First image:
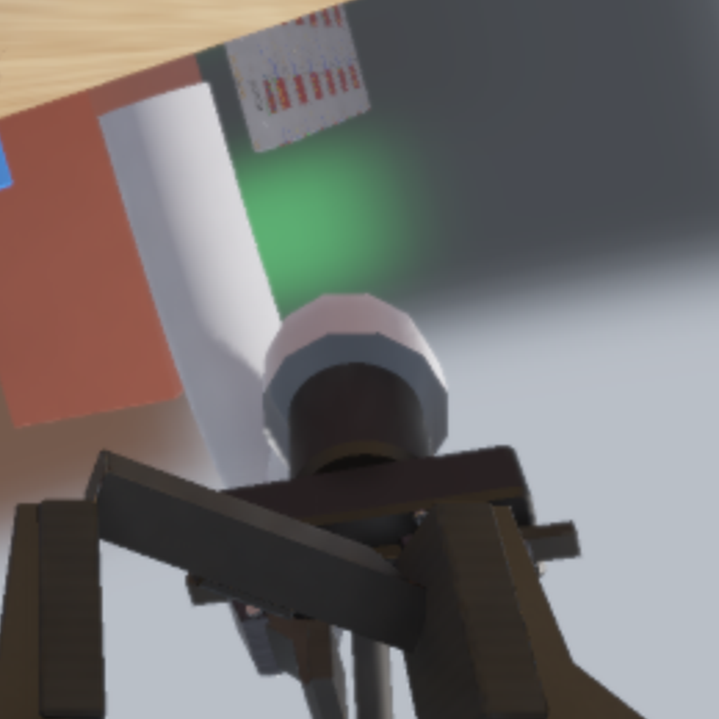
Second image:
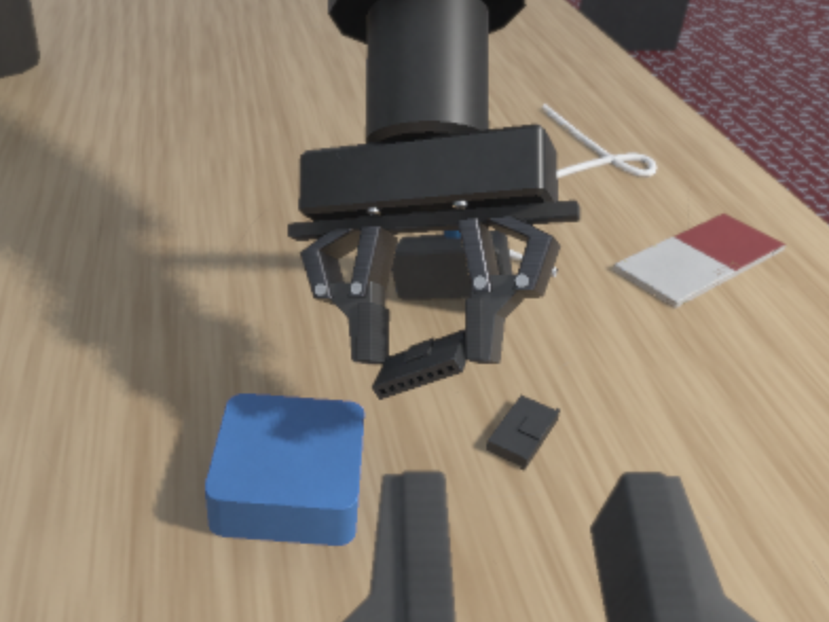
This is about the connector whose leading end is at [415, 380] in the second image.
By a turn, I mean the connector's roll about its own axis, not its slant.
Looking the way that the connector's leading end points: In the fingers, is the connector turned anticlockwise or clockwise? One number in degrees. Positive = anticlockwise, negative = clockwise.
-20
